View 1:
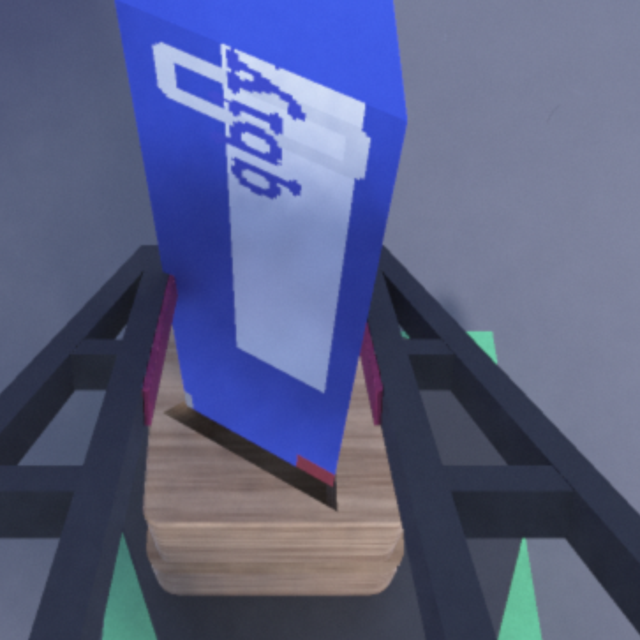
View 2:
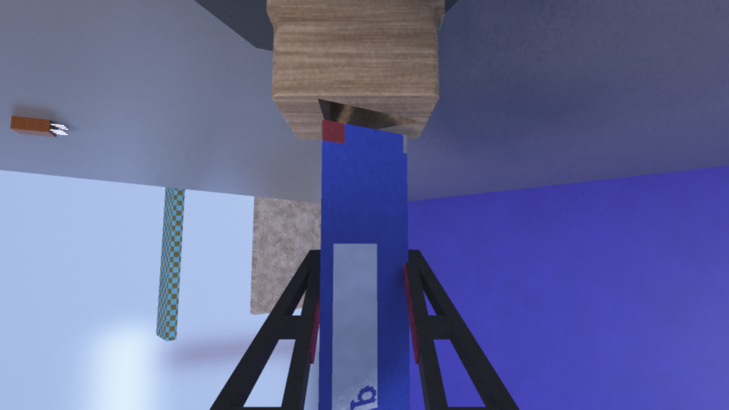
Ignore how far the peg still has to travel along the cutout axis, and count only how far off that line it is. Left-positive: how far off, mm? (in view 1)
-0.9 mm
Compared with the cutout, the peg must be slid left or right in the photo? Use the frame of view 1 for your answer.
Left
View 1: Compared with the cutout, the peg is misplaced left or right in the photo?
Right
